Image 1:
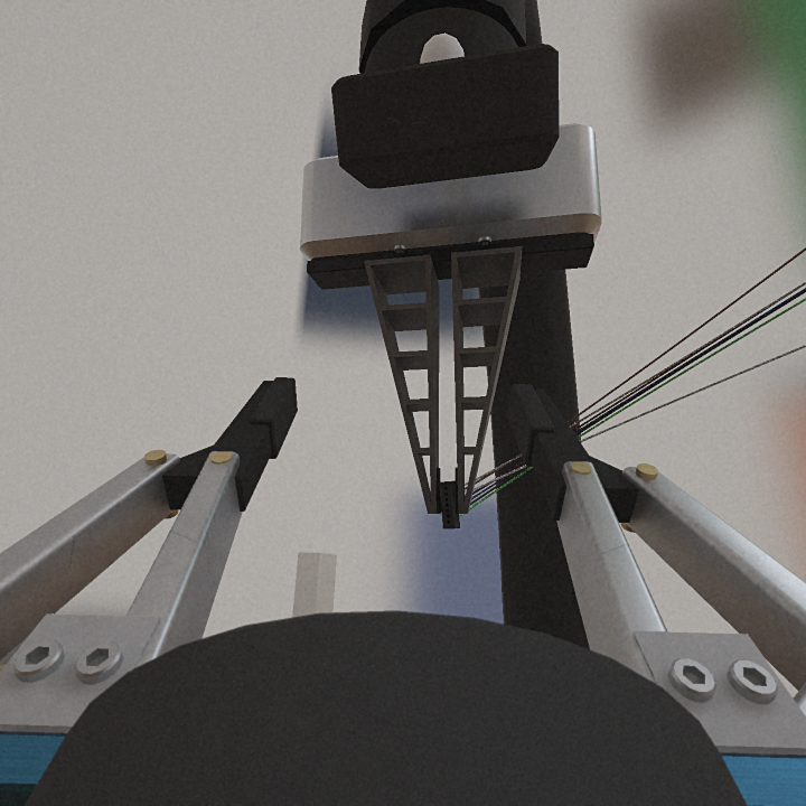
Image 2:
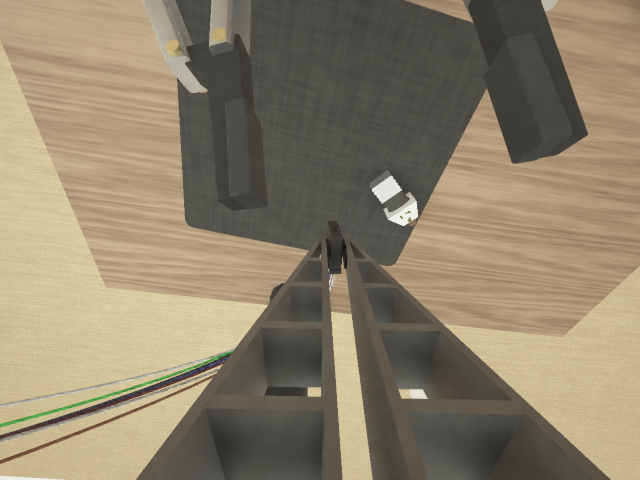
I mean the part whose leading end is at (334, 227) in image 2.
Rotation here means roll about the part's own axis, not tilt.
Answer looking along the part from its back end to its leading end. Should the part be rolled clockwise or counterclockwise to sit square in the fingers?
counterclockwise

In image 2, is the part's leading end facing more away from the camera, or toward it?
toward
